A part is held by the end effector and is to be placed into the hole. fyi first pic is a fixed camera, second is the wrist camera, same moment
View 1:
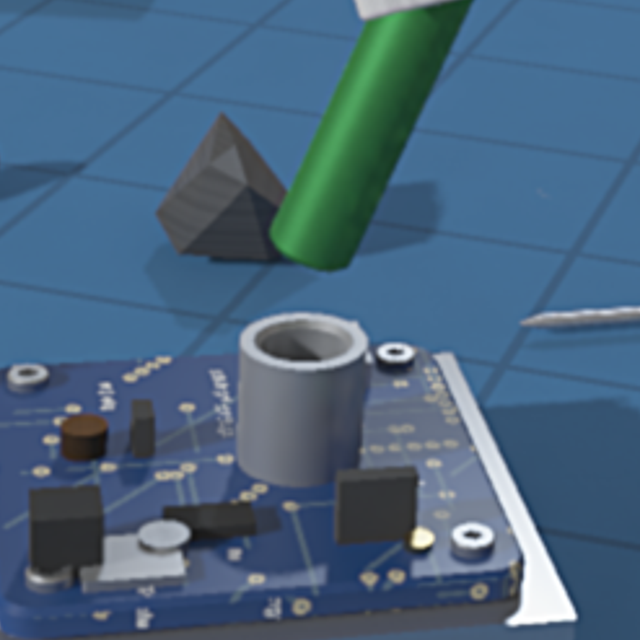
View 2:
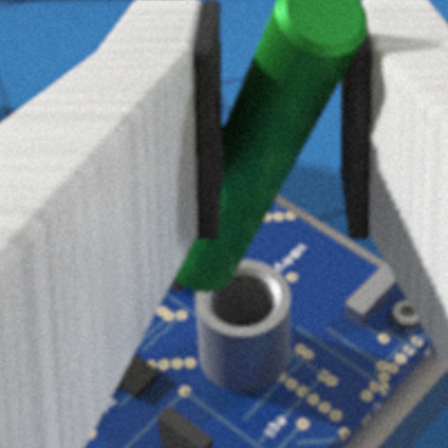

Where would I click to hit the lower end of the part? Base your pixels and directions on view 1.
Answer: (308, 253)

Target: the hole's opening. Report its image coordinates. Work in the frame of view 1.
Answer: (303, 340)

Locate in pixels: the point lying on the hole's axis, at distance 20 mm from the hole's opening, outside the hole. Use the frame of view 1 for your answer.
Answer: (310, 169)

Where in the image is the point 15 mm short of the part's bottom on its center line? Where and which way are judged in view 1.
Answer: (365, 129)

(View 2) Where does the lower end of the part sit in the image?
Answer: (202, 262)

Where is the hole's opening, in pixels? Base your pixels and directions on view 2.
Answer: (242, 297)

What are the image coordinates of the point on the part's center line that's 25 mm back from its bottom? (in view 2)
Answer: (240, 183)

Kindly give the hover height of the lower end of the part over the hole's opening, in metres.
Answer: 0.0133

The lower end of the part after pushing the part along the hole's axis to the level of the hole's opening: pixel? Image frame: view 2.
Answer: (206, 322)

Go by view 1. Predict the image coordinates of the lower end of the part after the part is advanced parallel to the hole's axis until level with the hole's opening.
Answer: (303, 368)

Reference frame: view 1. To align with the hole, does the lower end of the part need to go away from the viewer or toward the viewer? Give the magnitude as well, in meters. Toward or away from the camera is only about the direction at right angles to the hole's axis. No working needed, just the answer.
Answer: 0.0068 m away

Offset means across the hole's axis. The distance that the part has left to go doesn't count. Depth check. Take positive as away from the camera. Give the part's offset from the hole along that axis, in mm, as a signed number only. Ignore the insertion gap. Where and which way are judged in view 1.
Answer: -6.8

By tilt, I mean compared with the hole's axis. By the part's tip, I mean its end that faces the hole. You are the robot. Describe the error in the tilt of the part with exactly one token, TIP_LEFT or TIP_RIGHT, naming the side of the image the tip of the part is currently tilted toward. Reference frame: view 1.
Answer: TIP_LEFT
